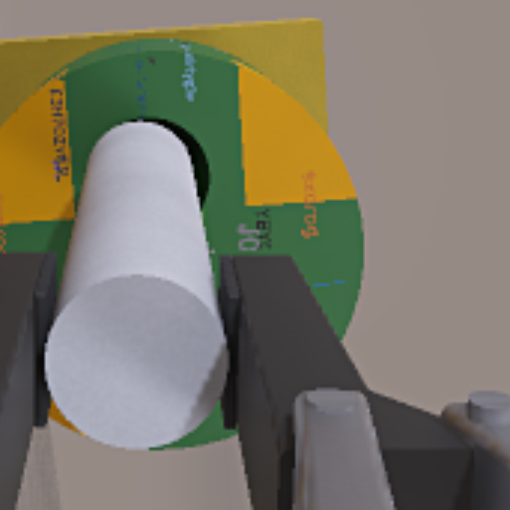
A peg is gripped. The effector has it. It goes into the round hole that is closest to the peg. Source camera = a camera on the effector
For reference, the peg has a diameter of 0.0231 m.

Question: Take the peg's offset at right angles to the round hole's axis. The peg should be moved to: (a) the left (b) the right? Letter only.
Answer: b

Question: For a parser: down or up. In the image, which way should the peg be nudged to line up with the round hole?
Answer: down

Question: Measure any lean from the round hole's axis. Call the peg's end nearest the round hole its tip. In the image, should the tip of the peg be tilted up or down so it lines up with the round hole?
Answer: down
